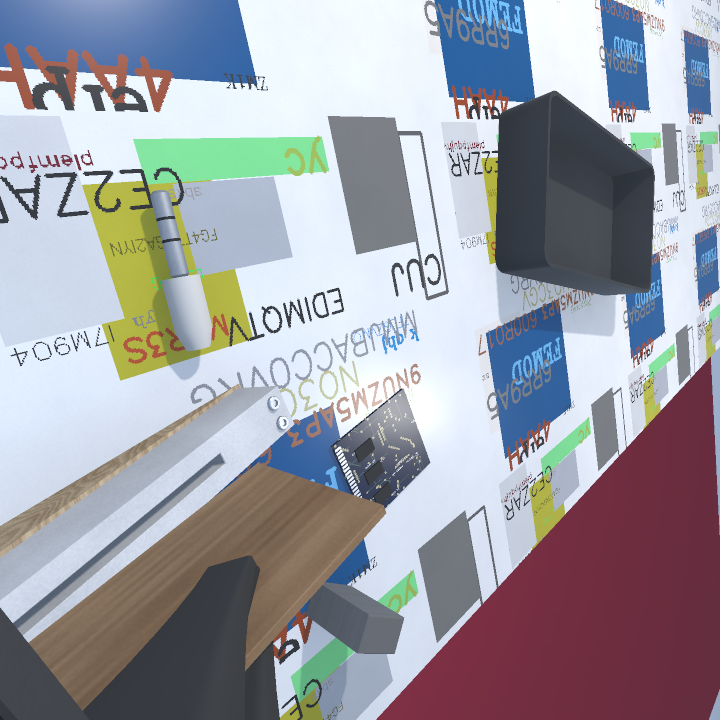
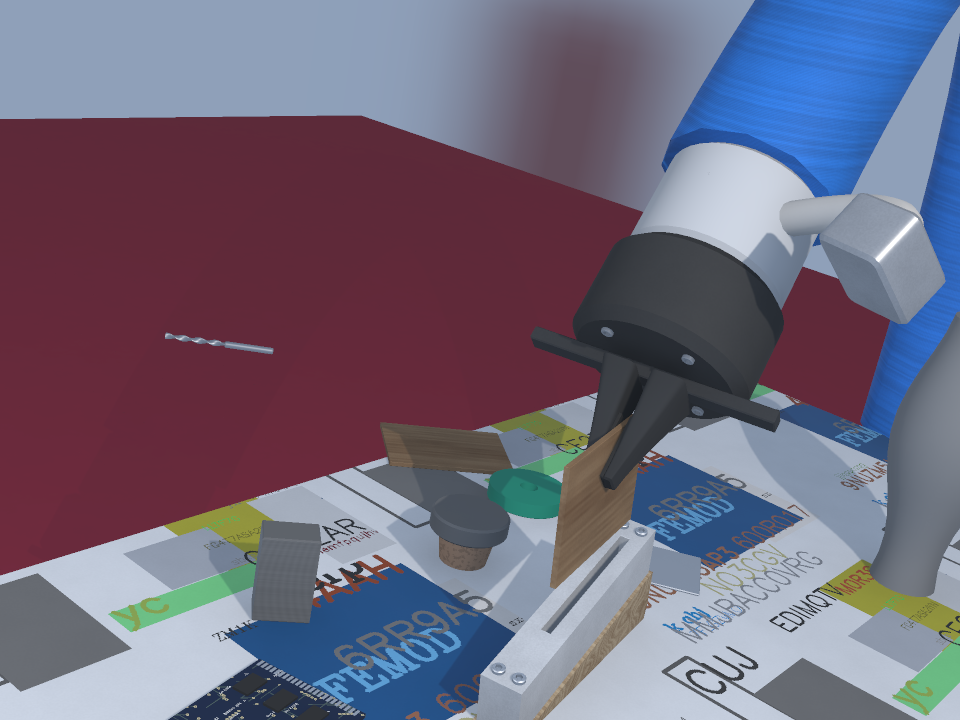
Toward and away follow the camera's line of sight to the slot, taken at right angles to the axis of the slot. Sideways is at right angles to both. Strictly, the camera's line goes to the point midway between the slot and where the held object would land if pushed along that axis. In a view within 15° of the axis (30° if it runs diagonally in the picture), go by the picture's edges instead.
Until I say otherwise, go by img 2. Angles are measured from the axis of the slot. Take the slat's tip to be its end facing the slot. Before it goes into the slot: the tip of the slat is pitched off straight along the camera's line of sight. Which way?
Toward the lens

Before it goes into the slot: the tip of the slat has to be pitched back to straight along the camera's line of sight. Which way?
Away from the lens

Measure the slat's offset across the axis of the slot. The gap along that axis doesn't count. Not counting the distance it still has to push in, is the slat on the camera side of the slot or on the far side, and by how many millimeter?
On the far side, 0.6 mm.

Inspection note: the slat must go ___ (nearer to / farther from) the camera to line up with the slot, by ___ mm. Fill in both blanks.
Nearer to, 0.6 mm
